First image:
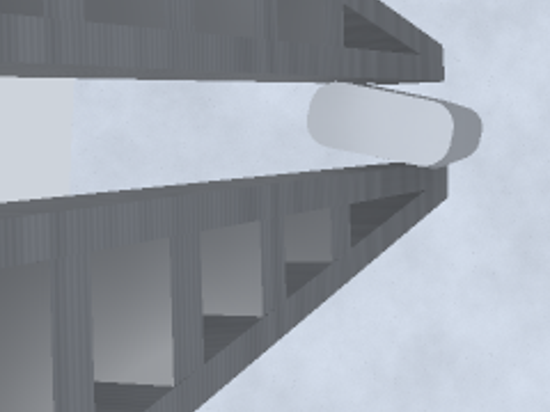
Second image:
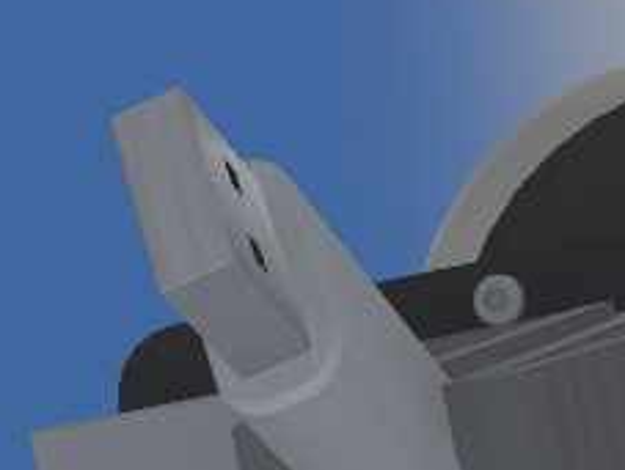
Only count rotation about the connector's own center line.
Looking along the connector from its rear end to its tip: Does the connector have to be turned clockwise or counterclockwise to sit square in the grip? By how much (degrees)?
Counterclockwise, 14°

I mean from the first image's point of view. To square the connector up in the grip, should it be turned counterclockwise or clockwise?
Counterclockwise

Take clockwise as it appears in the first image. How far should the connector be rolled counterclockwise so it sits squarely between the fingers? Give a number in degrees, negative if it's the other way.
+14

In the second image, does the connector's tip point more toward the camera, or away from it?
Toward

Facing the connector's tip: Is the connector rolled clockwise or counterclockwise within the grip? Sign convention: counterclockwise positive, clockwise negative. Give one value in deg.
+14
